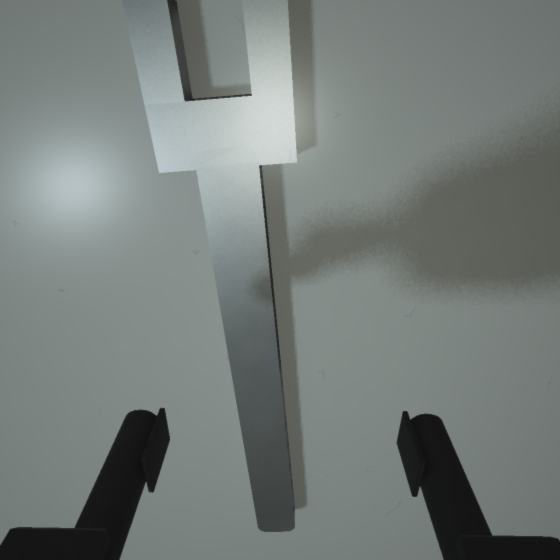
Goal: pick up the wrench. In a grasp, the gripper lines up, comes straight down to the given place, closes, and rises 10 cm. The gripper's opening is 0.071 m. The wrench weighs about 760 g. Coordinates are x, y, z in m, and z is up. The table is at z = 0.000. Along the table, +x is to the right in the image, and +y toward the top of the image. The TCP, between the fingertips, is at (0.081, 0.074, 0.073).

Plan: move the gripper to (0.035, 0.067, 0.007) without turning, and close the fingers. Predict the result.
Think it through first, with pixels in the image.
Open fingertips: (107, 320) and (261, 322)
Their height above the table: 0.007 m
Way in: a finger hits the wrench at (276, 337).
Answer: A finger hits the wrench on the way in.

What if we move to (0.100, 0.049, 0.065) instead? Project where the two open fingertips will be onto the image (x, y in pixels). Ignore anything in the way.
(236, 457) and (438, 460)

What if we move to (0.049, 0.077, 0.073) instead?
(62, 414) and (295, 417)
